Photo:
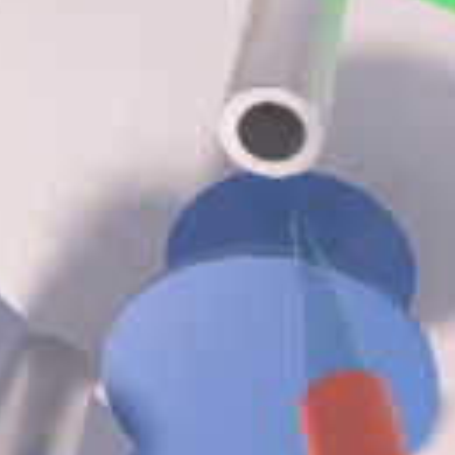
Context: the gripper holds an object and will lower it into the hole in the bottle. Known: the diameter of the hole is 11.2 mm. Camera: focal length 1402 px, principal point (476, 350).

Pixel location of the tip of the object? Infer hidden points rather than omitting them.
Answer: (297, 214)
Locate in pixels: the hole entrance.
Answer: (271, 132)
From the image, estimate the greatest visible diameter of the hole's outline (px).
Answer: 71 px
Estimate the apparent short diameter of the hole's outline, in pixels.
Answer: 59 px
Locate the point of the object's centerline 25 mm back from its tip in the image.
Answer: (317, 295)
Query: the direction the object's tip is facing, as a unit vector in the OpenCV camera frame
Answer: [-0.22, -0.55, 0.81]
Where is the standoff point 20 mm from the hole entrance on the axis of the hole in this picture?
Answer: (256, 203)
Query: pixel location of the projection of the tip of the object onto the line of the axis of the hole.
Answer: (264, 164)
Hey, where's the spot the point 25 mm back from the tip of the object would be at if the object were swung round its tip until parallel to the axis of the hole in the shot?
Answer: (280, 312)
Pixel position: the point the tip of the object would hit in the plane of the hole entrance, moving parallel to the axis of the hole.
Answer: (302, 182)
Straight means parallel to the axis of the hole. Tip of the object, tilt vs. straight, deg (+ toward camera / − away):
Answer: -9°
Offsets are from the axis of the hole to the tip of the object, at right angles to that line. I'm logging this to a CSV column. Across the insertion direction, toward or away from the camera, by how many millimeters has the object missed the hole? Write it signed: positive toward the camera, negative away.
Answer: -8.2
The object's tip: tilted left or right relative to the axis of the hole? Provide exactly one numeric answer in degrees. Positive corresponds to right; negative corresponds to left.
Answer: -11
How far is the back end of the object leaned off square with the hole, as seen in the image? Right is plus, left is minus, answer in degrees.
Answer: 11°
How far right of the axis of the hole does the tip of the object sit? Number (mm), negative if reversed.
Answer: 6.5
